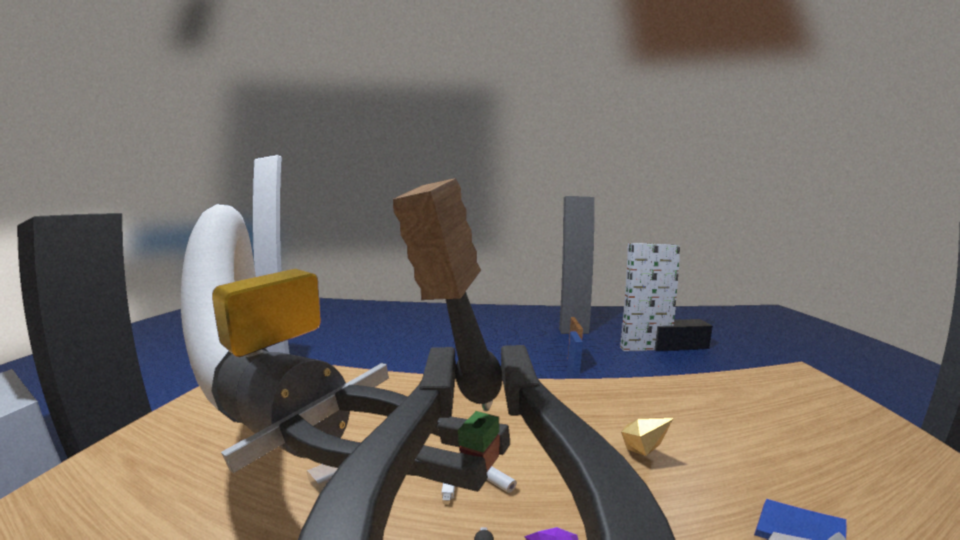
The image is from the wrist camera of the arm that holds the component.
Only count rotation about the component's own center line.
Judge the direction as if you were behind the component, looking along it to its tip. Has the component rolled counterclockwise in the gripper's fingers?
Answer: No

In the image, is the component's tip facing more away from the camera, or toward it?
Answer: Away
